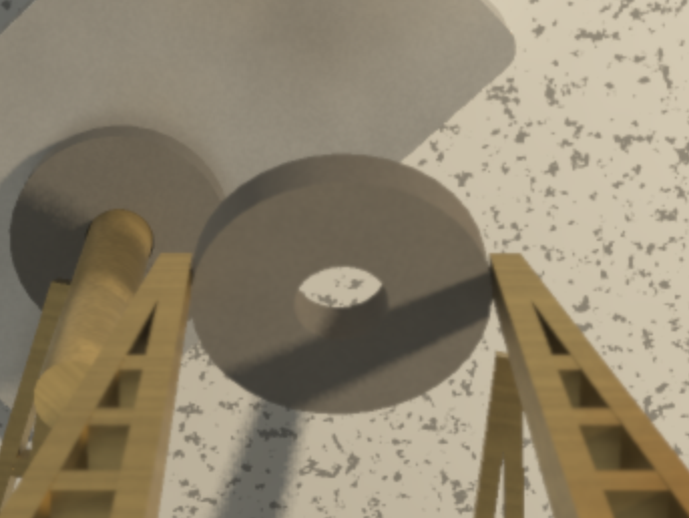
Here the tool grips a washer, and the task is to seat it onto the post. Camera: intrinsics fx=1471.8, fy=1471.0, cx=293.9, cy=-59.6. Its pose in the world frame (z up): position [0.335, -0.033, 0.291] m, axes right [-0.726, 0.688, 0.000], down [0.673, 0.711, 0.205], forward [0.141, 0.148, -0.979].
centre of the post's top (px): (74, 398)
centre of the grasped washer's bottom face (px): (339, 271)
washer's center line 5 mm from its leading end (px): (341, 298)
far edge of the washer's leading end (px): (317, 379)
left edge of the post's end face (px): (33, 393)
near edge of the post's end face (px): (78, 361)
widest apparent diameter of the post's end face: 81 px
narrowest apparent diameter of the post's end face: 73 px
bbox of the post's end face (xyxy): [34, 361, 114, 435]
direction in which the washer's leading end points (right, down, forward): [-0.01, -0.47, 0.88]
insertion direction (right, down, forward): [0.00, -0.20, 0.98]
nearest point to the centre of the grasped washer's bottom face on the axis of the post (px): (66, 424)

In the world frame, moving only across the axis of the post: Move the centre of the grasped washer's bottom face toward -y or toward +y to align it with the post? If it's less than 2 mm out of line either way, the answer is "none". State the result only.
-y

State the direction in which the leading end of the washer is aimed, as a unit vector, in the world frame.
[-0.18, -0.21, -0.96]

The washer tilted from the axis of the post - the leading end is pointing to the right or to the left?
left

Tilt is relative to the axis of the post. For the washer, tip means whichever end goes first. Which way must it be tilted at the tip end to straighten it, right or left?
right

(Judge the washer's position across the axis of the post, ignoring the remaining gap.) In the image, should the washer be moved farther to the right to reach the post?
No

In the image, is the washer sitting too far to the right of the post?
Yes

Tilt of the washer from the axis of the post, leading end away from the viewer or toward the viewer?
toward

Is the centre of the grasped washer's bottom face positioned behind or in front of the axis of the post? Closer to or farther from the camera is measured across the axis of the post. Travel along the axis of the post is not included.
in front

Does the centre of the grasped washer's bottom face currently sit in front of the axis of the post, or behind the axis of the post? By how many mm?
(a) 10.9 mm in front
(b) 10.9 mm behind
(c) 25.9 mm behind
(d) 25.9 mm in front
d

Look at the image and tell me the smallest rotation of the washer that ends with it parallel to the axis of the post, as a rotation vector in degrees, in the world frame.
[12, -10, 0]

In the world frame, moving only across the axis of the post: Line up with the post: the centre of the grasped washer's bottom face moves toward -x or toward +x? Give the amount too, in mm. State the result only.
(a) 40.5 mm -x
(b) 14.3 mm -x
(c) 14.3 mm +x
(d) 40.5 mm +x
d
